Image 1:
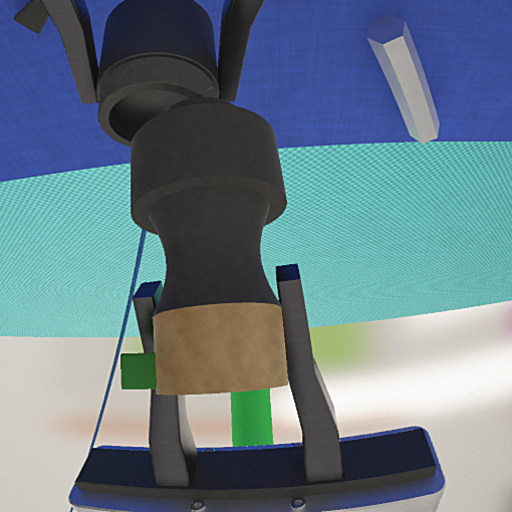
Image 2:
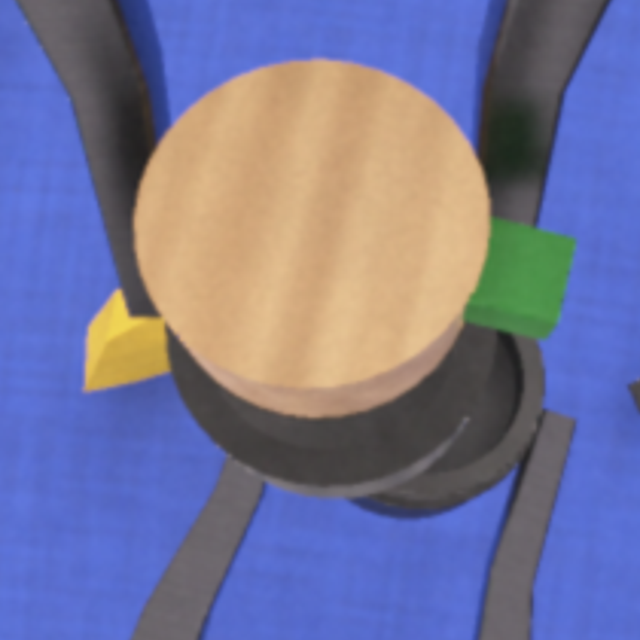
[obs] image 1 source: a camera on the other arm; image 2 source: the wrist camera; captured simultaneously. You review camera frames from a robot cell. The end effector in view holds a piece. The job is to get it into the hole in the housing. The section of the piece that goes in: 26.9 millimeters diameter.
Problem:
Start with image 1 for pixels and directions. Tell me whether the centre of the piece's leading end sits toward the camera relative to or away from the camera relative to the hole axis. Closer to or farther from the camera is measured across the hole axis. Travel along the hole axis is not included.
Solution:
Toward

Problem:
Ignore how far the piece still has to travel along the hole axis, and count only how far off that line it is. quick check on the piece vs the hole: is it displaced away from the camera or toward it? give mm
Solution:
toward the camera, 2.6 mm

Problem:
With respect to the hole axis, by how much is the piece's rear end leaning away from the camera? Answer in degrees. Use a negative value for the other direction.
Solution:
-0.5

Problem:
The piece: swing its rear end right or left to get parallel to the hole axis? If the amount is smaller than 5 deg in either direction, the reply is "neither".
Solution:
neither

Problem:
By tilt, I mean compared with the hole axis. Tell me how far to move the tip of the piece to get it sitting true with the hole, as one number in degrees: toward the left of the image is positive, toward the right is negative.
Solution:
-2.4°
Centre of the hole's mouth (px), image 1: [157, 121]
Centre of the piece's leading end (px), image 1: [201, 123]
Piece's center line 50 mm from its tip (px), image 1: [215, 287]
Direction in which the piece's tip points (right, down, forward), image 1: [-0.04, -0.94, 0.33]
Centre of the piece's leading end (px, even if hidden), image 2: [337, 365]
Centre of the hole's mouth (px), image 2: [426, 377]
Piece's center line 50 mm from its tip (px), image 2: [323, 285]
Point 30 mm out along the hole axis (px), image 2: [446, 339]
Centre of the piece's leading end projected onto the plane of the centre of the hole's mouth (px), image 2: [337, 368]
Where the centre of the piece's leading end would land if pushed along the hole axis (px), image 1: [200, 115]

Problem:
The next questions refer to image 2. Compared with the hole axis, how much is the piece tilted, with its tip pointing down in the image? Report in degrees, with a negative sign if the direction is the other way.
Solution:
0.2

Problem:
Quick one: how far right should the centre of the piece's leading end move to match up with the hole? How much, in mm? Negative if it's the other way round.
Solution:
13.7

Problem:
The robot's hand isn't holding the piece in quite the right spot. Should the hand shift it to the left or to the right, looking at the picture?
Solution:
It should shift it to the right.
